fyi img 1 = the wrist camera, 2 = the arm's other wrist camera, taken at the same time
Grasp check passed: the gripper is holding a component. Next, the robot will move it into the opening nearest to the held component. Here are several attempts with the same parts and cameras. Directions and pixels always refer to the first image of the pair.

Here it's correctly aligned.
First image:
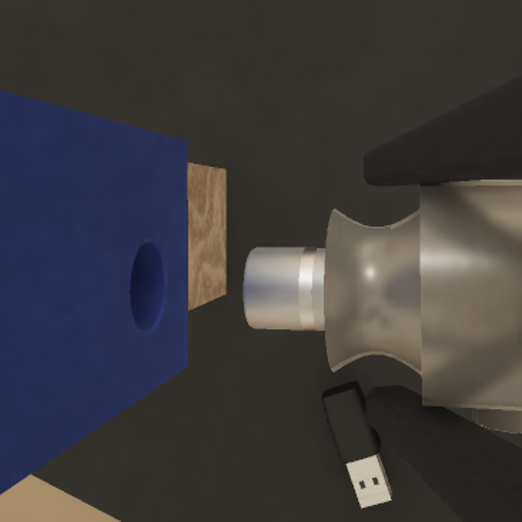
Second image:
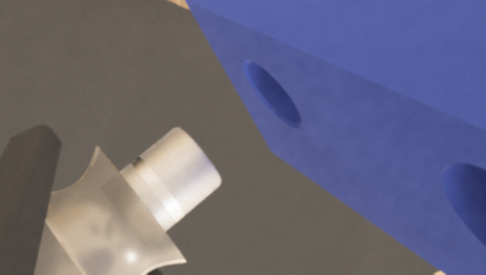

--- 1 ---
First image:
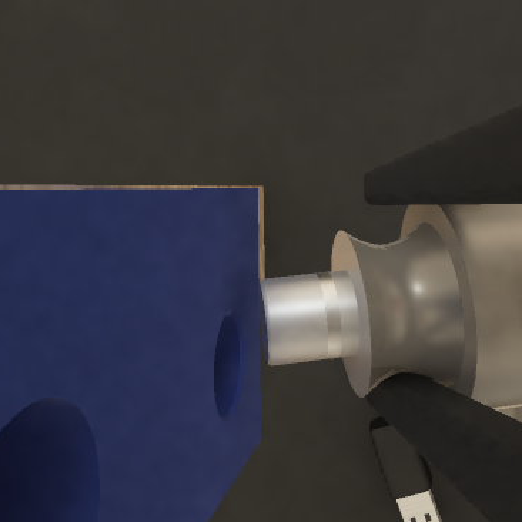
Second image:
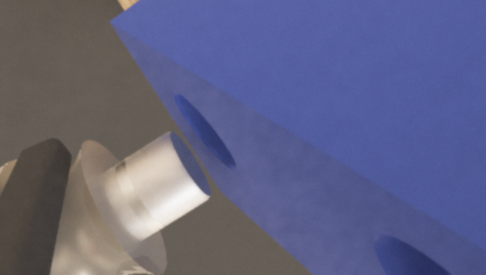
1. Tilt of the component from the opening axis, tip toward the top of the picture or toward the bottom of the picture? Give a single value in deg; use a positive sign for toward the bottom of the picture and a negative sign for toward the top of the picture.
9
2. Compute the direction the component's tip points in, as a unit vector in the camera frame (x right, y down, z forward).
[-0.99, 0.09, -0.12]

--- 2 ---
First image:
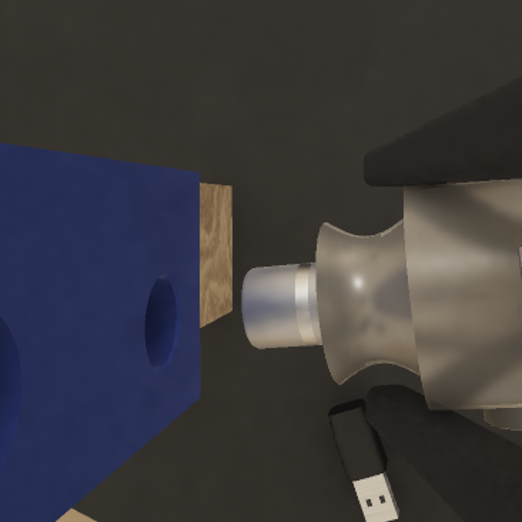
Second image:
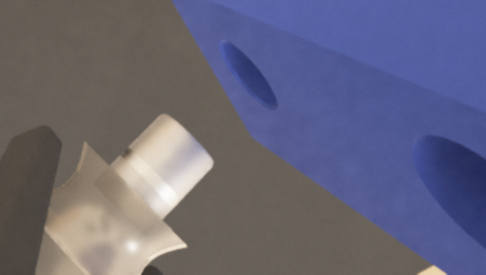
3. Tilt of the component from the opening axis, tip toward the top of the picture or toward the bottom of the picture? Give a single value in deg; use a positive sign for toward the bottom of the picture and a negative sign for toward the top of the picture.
5
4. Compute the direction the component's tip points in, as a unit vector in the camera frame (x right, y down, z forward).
[-0.96, 0.12, 0.25]
